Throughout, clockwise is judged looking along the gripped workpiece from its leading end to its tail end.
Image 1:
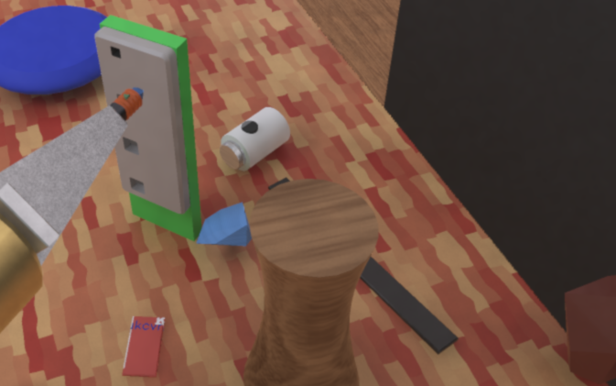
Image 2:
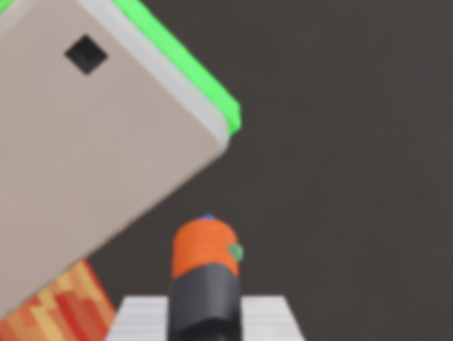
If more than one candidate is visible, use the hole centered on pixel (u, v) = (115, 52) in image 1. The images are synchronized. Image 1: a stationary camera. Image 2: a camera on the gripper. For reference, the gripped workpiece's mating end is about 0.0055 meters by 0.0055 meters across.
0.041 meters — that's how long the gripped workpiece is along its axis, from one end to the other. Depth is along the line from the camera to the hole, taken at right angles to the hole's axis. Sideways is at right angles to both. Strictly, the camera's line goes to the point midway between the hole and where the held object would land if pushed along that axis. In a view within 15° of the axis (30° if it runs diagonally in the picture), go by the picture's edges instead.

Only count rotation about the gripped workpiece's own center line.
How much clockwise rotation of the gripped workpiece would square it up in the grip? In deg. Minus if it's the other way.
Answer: -30
